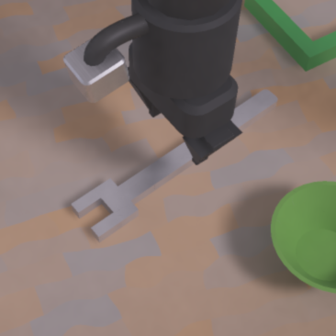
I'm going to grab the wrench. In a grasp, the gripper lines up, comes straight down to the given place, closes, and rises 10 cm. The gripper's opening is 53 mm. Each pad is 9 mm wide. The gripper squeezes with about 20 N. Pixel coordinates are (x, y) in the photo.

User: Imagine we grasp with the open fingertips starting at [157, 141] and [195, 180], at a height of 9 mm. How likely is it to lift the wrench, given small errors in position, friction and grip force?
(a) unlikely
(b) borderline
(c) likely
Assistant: b
